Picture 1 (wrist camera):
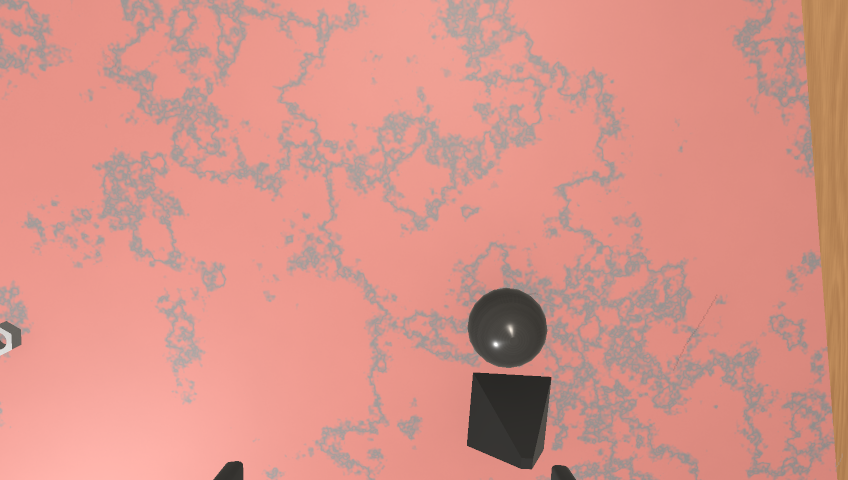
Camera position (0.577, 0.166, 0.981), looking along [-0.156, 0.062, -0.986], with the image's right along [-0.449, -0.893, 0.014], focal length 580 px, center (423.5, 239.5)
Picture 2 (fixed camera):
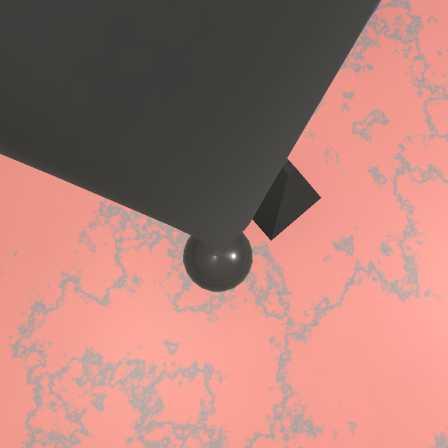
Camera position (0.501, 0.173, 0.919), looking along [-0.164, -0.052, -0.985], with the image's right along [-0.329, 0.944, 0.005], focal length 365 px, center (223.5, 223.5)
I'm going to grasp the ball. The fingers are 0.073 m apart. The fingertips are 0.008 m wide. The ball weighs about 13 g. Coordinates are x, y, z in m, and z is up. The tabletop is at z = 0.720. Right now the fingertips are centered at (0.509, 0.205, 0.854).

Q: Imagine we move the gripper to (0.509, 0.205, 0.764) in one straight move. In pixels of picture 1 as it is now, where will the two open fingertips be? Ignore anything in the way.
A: (311, 343) and (497, 346)

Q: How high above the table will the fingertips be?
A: 0.044 m

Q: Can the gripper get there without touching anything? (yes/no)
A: yes

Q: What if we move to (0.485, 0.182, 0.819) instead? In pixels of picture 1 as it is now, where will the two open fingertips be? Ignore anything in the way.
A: (383, 440) and (625, 443)

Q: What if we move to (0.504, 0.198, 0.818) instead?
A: (308, 409) and (552, 412)

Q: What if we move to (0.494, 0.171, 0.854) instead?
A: (402, 465) and (708, 468)

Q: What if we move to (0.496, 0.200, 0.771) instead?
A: (334, 373) and (525, 376)
